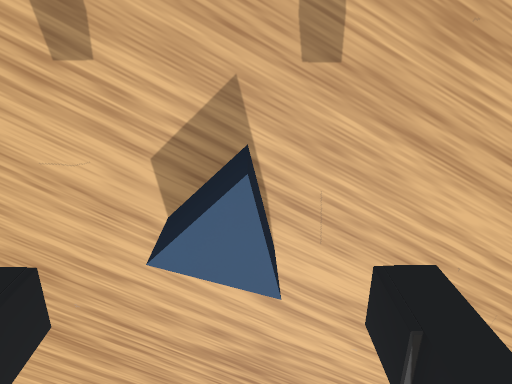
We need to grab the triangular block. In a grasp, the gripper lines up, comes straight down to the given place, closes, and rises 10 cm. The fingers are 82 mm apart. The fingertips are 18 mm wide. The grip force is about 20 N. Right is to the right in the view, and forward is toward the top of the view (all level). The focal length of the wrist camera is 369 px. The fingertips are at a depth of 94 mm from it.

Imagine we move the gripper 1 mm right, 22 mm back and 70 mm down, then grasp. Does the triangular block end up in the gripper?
Yes.
